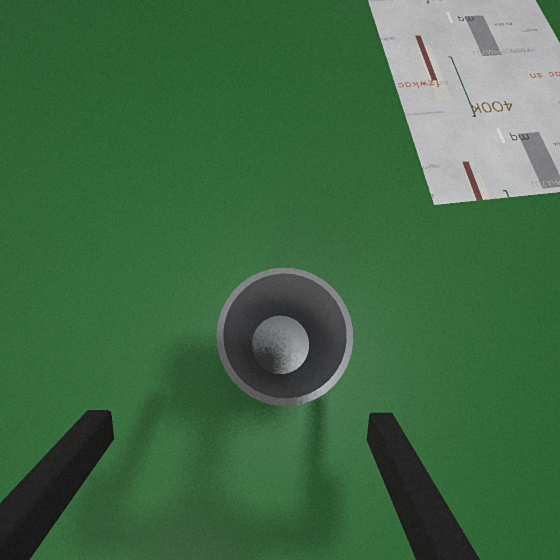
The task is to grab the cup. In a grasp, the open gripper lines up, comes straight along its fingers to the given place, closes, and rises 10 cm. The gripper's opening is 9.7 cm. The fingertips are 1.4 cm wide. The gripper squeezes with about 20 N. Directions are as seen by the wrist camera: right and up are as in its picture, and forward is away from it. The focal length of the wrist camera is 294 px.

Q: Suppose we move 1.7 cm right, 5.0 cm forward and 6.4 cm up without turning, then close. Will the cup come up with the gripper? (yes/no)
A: no
